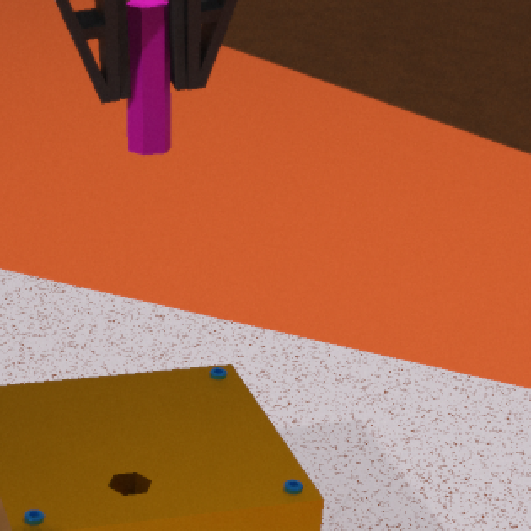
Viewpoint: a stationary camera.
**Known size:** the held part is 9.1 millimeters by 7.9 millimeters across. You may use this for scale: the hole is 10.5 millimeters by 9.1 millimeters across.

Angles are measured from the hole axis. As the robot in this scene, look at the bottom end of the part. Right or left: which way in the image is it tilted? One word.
right

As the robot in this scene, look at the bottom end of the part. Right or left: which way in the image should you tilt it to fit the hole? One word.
left

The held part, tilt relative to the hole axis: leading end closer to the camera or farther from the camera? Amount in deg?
Closer, 3°

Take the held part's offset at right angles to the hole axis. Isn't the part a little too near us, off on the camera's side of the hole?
Yes

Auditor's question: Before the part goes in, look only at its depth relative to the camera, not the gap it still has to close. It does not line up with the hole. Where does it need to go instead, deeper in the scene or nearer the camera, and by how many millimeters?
Deeper in the scene, 2.8 mm

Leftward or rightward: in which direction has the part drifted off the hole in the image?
Rightward

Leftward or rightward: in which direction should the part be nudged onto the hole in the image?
Leftward
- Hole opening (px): (129,483)
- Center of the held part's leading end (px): (149,149)
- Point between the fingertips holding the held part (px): (150,90)
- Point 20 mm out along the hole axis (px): (133,406)
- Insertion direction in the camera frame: [-0.06, 0.90, 0.44]
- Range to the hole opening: 36.4 cm
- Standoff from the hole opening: 81.6 mm
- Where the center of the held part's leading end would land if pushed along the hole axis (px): (133,490)
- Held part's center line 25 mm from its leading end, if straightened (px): (155,28)
